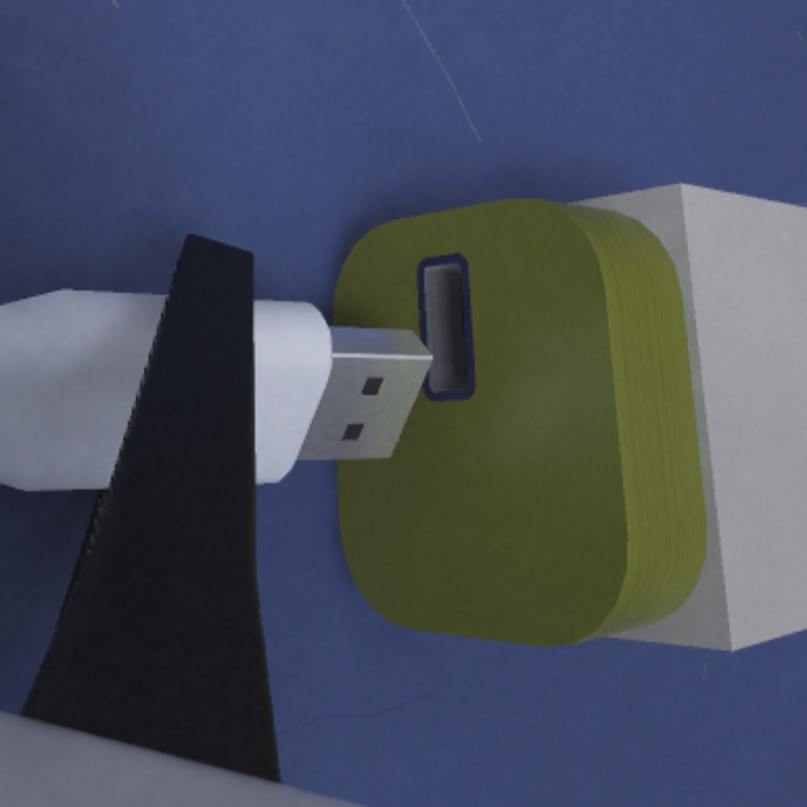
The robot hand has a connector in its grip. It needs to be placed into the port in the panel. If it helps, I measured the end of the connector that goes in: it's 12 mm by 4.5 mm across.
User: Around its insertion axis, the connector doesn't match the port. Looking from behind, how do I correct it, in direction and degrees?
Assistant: Counter-clockwise by 40°

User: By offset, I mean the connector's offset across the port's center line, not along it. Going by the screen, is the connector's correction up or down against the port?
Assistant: The correction is up on the screen.

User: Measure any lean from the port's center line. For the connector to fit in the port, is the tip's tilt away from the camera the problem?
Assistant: No
